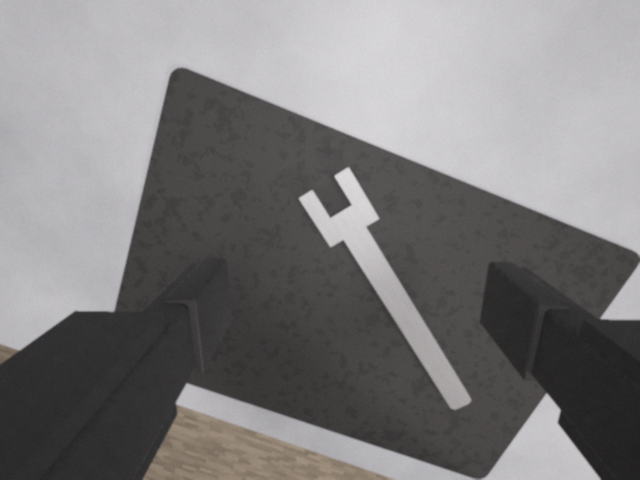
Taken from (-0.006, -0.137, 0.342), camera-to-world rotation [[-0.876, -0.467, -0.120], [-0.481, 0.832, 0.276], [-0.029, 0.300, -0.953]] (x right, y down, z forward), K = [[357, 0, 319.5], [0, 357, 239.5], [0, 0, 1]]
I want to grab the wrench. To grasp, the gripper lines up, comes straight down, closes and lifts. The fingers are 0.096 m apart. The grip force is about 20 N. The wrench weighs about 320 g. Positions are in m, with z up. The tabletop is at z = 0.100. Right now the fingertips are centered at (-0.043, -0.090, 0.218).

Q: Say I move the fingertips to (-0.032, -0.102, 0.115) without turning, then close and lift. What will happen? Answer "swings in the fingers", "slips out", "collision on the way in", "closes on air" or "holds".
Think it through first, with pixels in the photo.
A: Open fingertips: (265, 197) and (415, 198)
Their height above the table: 0.015 m
Way in: clear.
Between the pads: nothing. They close 0.005 m short of it.
Answer: closes on air
